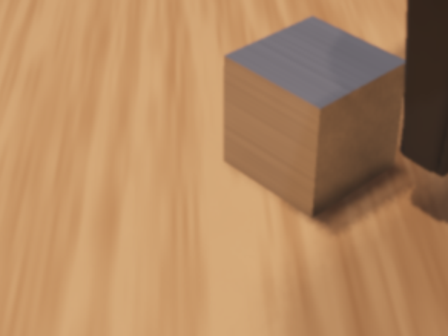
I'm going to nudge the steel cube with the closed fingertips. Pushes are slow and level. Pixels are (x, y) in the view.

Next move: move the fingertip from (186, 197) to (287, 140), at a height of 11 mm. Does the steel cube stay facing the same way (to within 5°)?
Yes
